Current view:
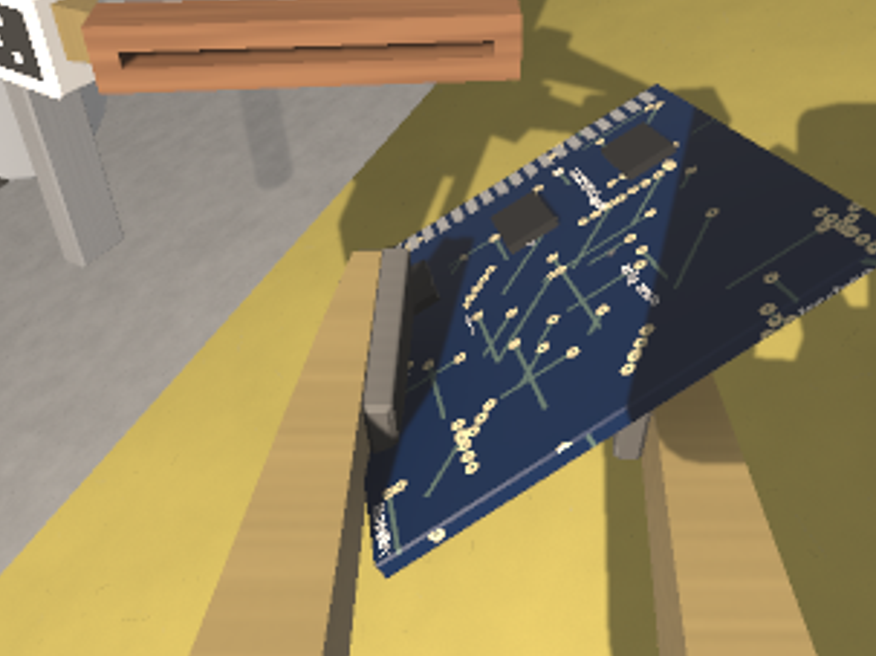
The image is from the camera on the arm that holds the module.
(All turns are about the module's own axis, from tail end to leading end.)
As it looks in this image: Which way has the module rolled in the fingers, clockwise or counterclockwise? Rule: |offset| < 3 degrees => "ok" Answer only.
counterclockwise

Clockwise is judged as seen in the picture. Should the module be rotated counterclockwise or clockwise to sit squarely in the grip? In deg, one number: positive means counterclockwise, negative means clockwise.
-30
